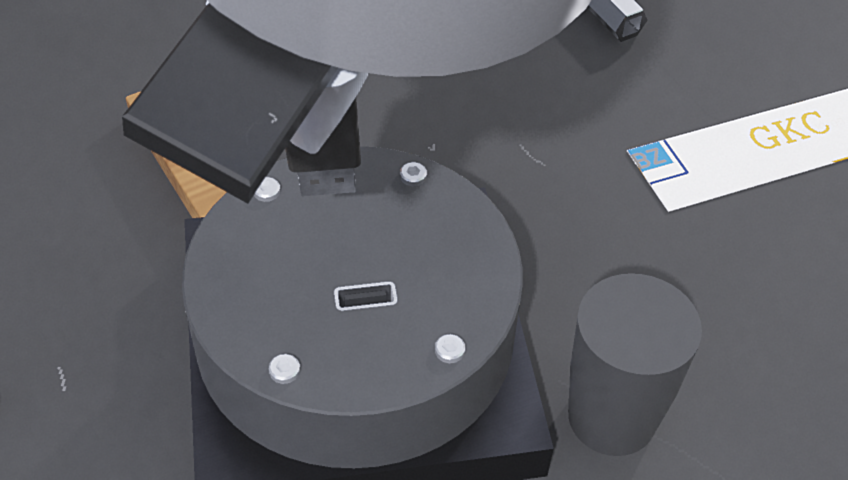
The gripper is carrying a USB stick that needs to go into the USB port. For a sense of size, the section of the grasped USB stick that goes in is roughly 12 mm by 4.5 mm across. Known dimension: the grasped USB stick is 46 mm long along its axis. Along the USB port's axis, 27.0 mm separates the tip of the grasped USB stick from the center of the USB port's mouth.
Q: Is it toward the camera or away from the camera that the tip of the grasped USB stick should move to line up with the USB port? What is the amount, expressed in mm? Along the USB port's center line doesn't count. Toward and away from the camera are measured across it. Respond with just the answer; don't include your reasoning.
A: Toward, 10.3 mm
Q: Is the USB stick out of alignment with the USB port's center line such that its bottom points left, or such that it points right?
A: Right
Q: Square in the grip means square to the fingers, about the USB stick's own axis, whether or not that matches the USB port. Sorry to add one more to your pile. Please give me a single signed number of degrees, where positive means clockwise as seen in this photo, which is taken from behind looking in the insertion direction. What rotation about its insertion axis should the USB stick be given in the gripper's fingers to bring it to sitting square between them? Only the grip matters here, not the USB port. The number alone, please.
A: 32
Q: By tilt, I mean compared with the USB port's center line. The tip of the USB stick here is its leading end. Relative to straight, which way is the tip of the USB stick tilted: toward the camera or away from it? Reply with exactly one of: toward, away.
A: away
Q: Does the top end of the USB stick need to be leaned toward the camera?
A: No
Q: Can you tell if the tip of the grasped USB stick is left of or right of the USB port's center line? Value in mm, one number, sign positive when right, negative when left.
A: -7.3
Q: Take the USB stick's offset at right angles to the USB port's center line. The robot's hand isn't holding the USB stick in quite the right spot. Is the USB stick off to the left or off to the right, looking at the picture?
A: It's off to the left.
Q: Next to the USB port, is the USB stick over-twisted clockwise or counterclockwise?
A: clockwise
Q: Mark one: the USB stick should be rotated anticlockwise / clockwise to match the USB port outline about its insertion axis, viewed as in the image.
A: anticlockwise
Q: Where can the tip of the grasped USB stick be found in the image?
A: (328, 186)
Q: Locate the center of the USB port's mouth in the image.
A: (365, 296)
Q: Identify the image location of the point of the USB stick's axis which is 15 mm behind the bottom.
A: (323, 147)
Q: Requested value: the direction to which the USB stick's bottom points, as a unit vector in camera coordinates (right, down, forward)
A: [-0.01, 0.49, 0.87]
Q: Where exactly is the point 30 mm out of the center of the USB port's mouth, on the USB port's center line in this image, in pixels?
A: (363, 211)
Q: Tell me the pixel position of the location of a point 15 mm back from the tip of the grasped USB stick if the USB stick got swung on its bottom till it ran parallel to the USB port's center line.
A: (325, 138)
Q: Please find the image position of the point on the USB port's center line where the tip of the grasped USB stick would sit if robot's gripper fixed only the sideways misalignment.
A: (363, 220)
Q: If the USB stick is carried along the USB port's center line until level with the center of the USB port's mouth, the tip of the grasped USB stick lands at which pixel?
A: (332, 262)
